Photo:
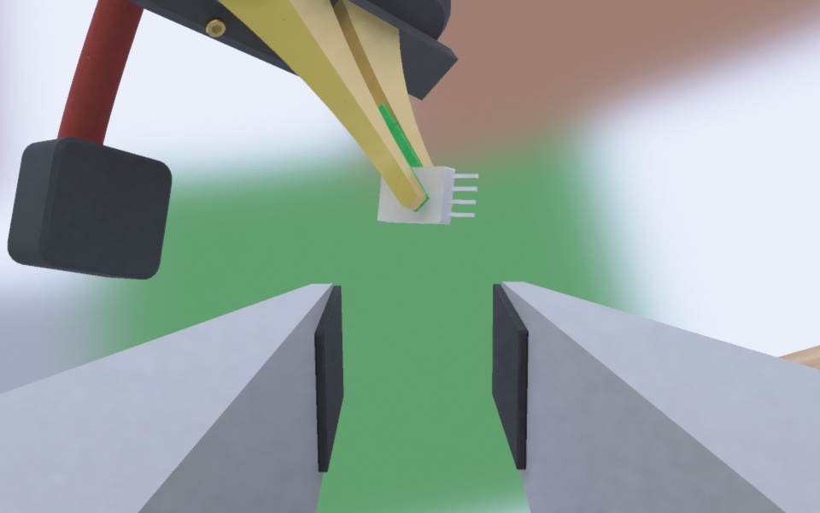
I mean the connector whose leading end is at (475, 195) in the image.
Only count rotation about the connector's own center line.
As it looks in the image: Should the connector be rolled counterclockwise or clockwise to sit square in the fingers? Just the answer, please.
clockwise
